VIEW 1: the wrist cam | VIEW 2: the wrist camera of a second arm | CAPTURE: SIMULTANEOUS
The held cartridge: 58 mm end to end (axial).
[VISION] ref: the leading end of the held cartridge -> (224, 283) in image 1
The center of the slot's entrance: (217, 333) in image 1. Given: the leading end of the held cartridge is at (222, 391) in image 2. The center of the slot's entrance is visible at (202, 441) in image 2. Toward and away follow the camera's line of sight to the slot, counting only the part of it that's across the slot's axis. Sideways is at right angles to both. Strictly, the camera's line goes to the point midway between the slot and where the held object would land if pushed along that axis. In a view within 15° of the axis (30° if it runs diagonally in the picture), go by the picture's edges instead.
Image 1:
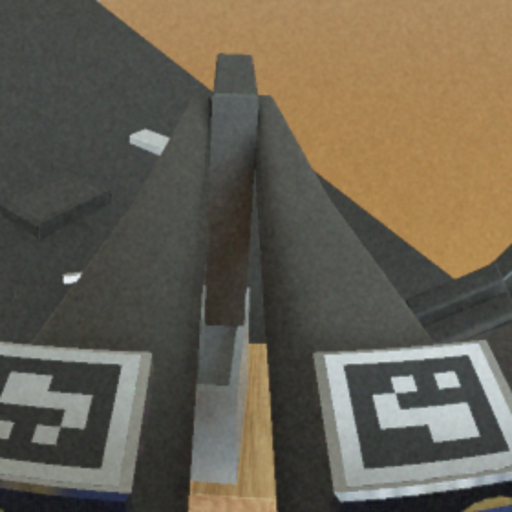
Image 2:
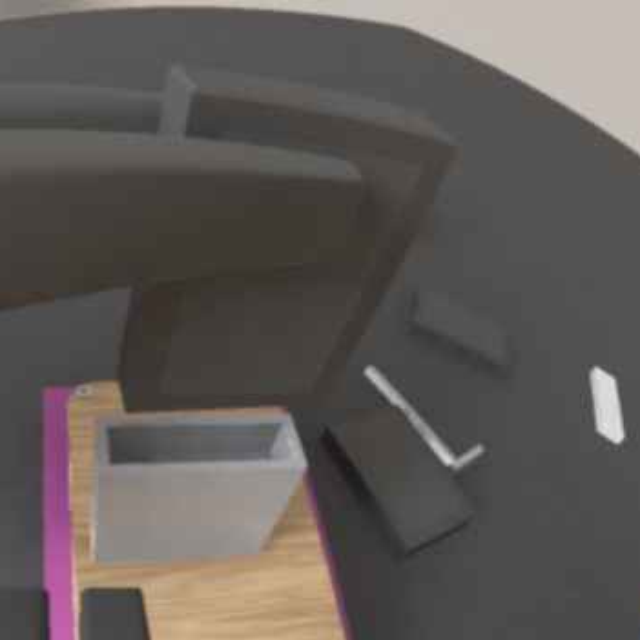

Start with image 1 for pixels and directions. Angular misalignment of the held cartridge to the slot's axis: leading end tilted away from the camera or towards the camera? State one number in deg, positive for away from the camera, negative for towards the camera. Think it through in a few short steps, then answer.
If it were straight, the held cartridge would be seen about 53° from end-on
It's seen about 57° from end-on
Its top leans 57 - 53 = 4° away from the camera, so its leading end points towards the camera
Answer: -4
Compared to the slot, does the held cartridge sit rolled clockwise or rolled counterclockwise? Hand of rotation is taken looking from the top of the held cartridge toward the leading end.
counterclockwise
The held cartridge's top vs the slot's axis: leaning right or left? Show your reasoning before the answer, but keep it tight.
Leading end at (224, 283)
50 mm back along its center line: (233, 105)
If it were straight, that would be at (223, 109)
The difference has a component of 10.0 px right
At about 4.22 px/mm, that's 10.0 / 4.22 = 2.4 mm
Its top leans asin(2.4 / 50) = 3° that way, so its leading end points left
Answer: right
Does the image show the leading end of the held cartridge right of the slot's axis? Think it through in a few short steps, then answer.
Leading end at (224, 283), slot at (217, 333)
Gap along the axis ≈ 18.2 mm
Pushed straight in, it lands at (225, 333)
Its miss has a component of 7.8 px right
Scale that way ≈ 3.52 px/mm
Offset = 7.8 / 3.52 = 2.2 mm
Answer: yes
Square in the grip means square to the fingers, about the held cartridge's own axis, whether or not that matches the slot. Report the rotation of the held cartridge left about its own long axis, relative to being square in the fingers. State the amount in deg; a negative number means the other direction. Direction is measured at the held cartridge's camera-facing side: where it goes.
0
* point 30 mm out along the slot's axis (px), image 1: (216, 247)
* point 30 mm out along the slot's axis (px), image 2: (230, 337)
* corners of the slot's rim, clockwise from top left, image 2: (106, 425), (283, 422), (294, 458), (109, 463)
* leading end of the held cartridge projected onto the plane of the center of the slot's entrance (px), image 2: (205, 449)
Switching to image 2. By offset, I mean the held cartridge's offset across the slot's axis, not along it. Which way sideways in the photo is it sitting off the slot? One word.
right
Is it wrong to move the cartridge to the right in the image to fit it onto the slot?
Yes
